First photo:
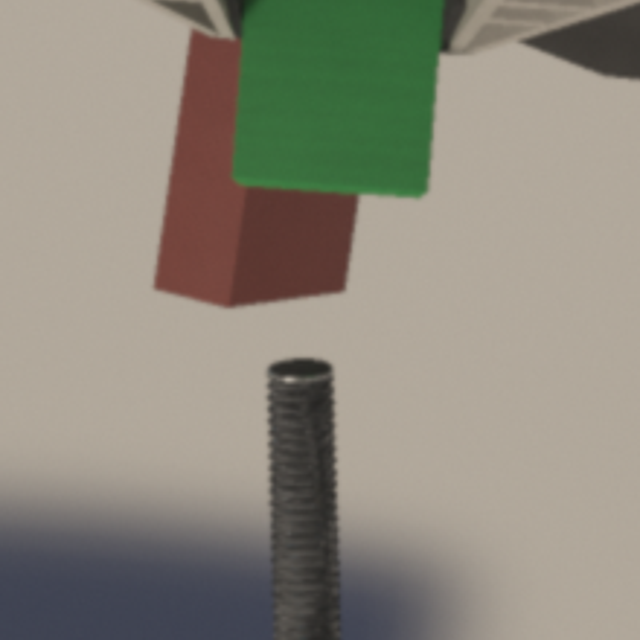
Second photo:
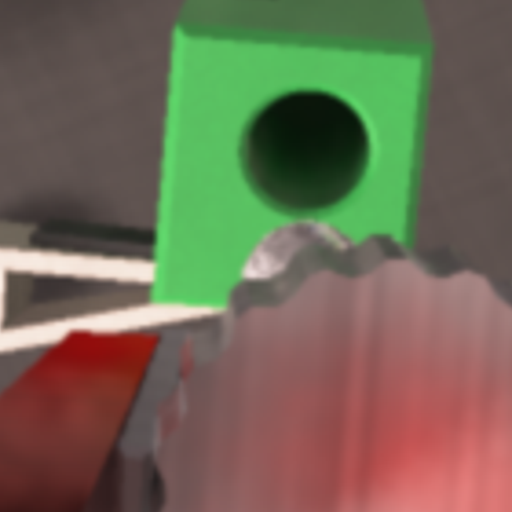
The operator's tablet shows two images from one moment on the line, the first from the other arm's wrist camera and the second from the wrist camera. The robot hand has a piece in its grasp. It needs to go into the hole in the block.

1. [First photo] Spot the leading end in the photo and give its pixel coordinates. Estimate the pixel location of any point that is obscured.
[299, 367]

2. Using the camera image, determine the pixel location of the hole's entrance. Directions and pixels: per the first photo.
[346, 188]

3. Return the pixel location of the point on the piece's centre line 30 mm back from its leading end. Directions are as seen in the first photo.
[305, 570]

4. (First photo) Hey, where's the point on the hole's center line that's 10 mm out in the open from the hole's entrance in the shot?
[340, 258]

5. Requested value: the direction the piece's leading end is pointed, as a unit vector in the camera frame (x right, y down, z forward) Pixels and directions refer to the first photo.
[-0.03, -1.00, -0.09]

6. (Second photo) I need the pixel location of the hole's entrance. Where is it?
[308, 151]

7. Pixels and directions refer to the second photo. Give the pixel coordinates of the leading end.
[304, 281]

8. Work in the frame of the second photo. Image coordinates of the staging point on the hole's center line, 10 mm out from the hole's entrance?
[307, 177]

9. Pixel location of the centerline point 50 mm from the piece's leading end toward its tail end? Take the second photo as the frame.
[369, 444]

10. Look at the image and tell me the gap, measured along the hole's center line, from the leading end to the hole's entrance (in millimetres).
25.8 mm

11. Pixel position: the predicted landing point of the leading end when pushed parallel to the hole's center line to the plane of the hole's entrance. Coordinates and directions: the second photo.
[308, 201]

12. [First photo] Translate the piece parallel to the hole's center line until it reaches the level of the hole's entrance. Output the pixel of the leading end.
[313, 185]

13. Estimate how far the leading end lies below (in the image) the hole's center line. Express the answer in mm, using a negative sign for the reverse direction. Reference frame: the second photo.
4.6

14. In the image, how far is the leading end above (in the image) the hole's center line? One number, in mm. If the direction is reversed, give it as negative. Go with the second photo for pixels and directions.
-4.6

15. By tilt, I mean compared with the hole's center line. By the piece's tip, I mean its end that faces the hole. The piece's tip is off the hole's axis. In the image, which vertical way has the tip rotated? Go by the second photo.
Down

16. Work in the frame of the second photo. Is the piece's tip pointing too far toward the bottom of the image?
Yes

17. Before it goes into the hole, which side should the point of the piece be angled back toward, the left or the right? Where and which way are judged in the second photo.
It should be angled back toward the right.

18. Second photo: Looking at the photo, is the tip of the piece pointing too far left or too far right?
It's pointing too far left.
